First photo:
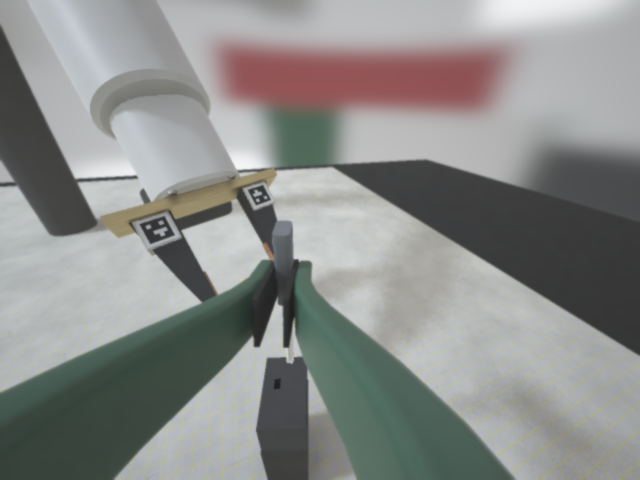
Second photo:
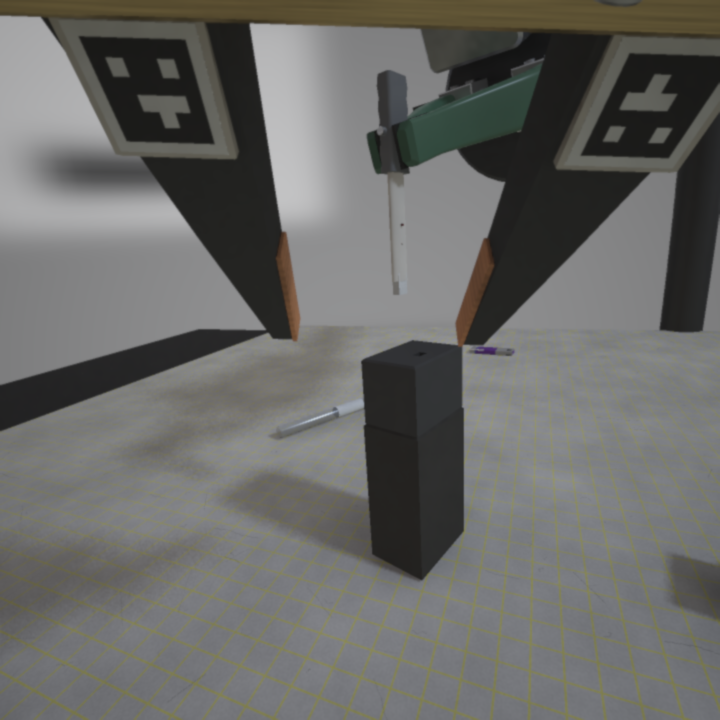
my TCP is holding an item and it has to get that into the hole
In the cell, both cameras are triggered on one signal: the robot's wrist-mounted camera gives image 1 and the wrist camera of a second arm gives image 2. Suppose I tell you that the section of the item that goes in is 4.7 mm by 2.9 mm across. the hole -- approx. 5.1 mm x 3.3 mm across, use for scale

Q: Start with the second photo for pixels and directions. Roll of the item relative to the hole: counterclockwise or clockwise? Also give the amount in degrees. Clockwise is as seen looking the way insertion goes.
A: 2° clockwise

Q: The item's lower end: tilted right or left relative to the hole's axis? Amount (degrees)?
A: 0°

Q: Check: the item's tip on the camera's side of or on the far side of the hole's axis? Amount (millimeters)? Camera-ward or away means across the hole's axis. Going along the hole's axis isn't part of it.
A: 4.1 mm to the far side

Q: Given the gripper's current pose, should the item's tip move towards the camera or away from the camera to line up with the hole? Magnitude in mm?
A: 4.1 mm towards
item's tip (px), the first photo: (290, 358)
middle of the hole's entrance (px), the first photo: (277, 383)
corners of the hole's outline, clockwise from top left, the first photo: (274, 378), (281, 378), (280, 389), (273, 389)
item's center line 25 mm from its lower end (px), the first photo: (288, 322)
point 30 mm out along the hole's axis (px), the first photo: (272, 348)
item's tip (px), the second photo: (400, 294)
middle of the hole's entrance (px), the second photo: (419, 354)
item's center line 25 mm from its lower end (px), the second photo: (397, 222)
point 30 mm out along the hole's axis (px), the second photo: (417, 270)
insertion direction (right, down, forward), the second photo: [0.06, 0.96, 0.26]
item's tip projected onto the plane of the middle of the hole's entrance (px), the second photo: (402, 351)
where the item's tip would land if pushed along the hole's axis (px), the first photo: (291, 383)

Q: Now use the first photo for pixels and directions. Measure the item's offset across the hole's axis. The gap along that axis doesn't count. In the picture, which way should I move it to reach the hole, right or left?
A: left

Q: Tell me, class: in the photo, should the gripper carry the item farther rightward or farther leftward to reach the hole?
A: It should carry it farther leftward.
